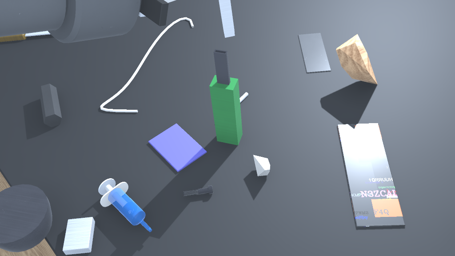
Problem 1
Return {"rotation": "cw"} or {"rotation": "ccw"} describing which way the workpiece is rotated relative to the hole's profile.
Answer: {"rotation": "ccw"}
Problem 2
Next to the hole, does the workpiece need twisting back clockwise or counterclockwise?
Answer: clockwise
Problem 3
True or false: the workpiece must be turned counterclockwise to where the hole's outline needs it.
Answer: False
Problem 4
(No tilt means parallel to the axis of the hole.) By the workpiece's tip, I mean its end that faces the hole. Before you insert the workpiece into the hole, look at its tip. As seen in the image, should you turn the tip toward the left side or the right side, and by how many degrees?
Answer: The left side, 3 degrees
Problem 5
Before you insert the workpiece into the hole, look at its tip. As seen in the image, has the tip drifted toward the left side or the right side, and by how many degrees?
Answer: The right side, 3 degrees
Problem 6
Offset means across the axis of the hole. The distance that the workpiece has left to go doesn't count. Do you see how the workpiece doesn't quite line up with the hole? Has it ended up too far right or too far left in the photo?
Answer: It's ended up too far right.
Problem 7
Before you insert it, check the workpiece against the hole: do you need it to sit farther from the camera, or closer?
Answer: Farther
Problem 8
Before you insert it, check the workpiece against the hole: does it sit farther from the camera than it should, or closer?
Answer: Closer
